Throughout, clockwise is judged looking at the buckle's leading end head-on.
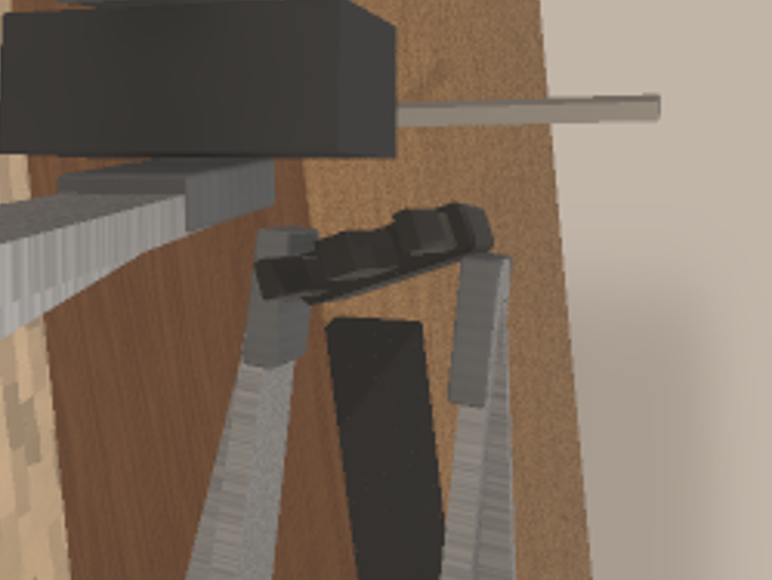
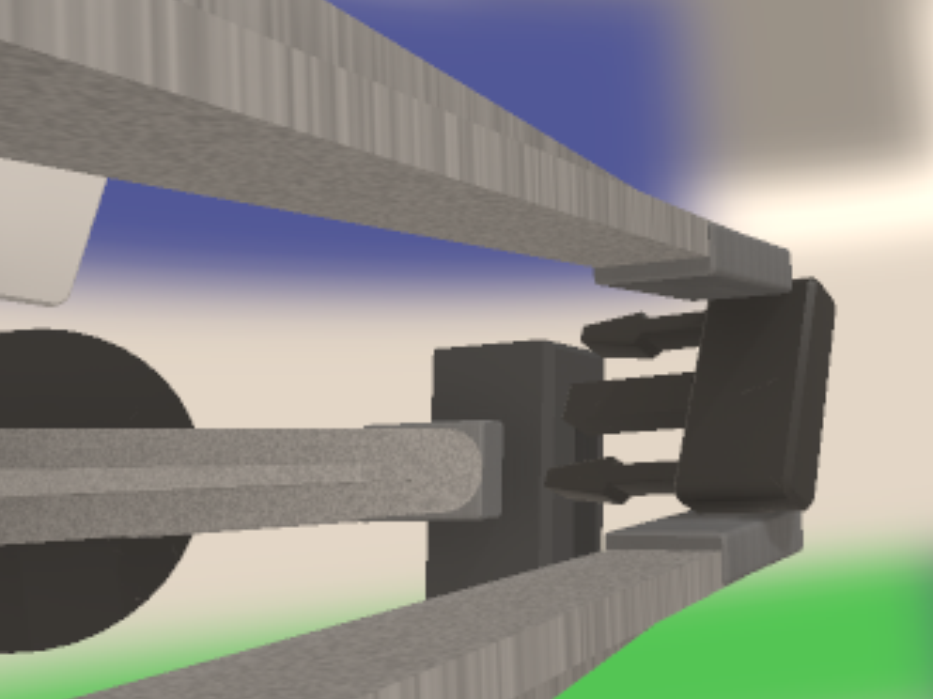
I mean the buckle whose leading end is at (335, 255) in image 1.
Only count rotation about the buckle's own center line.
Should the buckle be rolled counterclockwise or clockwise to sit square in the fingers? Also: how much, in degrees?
25 degrees clockwise
